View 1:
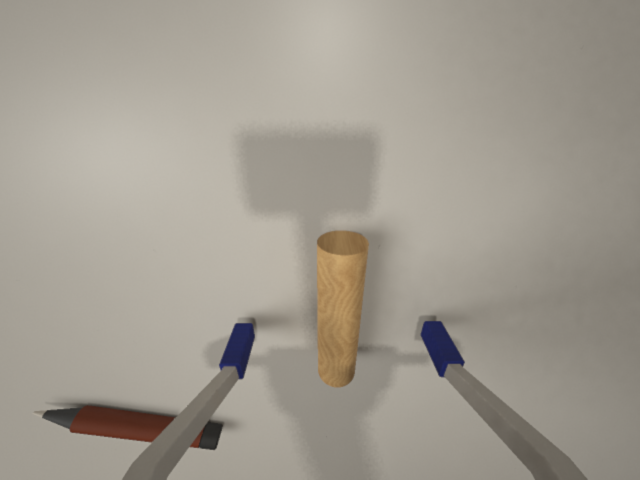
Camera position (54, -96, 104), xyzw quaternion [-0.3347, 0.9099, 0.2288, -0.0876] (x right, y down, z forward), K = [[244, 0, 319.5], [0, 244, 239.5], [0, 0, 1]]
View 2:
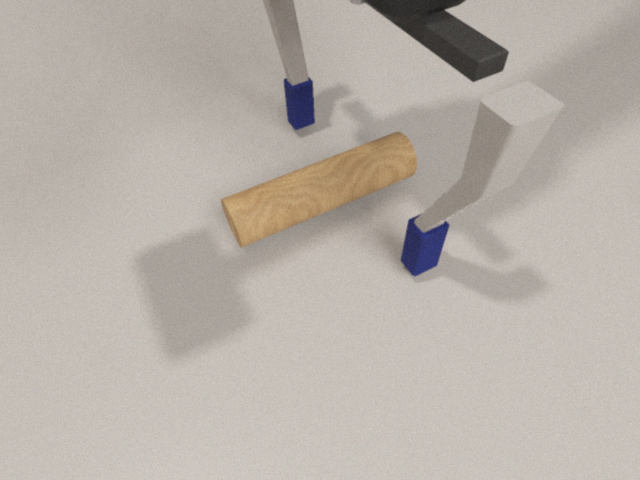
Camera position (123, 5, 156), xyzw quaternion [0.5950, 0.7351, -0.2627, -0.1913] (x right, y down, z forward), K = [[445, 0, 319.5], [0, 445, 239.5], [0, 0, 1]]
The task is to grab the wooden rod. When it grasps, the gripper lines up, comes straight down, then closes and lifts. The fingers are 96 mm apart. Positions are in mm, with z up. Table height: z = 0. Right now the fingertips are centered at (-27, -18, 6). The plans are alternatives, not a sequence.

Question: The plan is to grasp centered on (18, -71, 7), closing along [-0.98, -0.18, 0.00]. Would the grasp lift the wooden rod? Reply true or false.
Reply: false

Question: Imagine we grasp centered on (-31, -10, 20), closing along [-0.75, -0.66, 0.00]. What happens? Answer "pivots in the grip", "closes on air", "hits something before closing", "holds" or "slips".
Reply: slips

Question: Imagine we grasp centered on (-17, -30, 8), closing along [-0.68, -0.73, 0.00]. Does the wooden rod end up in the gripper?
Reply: Yes.

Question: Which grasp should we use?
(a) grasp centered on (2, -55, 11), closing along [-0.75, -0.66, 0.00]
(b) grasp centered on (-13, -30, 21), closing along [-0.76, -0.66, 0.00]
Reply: (a)

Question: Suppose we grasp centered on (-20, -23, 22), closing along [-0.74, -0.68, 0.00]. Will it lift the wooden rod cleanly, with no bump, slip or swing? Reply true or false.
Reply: false

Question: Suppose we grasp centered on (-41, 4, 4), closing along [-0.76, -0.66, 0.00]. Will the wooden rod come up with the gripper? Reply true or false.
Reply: true

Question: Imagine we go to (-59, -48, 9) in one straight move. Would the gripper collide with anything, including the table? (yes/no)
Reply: yes

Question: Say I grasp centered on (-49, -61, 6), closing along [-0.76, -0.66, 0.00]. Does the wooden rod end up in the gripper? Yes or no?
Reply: No

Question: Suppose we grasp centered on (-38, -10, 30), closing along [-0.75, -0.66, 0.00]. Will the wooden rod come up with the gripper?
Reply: No.
